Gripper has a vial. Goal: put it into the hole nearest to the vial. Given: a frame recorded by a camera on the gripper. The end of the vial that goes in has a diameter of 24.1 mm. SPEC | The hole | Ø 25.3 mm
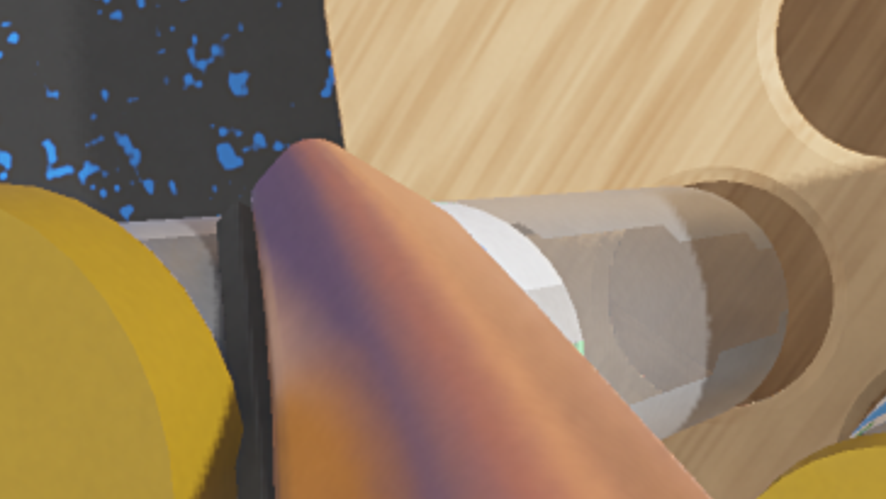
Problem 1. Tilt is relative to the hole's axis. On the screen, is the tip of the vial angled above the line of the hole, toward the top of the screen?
No
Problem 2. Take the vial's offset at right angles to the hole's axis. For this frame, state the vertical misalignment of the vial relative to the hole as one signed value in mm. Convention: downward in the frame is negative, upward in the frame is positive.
+1 mm
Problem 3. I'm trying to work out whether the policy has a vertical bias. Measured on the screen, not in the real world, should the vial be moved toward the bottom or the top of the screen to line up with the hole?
Bottom
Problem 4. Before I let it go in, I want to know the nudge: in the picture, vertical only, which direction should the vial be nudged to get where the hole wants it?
Down
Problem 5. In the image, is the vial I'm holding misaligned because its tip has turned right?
Yes
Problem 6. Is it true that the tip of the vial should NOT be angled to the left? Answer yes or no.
no
